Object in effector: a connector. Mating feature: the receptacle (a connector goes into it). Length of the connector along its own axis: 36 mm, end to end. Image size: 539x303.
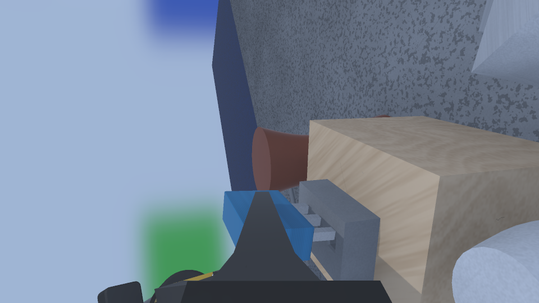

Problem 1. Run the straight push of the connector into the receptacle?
No. Tilt the connector's rear end 3.5° down in the image and 4.2° away from the camera, pivoting on its leading end. Move the connector 3 mm down in the image and 4 mm away from the camera. Then push it straight in.
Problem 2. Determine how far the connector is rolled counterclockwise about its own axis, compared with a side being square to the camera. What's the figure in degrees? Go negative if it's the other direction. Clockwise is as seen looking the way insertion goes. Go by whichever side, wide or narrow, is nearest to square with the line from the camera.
-26.6
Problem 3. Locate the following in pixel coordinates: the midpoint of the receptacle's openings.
(318, 227)
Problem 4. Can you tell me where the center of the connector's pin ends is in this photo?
(318, 219)
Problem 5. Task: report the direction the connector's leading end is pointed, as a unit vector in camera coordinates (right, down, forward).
[0.94, 0.01, 0.33]
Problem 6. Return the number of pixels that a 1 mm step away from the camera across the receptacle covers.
0.9
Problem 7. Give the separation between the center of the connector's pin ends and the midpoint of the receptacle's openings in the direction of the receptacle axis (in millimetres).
1 mm
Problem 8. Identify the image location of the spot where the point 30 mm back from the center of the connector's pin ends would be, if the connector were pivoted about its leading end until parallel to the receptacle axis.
(248, 228)
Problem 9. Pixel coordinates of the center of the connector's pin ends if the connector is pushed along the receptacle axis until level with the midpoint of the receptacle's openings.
(321, 219)
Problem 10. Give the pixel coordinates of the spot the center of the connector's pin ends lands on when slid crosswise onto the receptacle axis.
(316, 228)
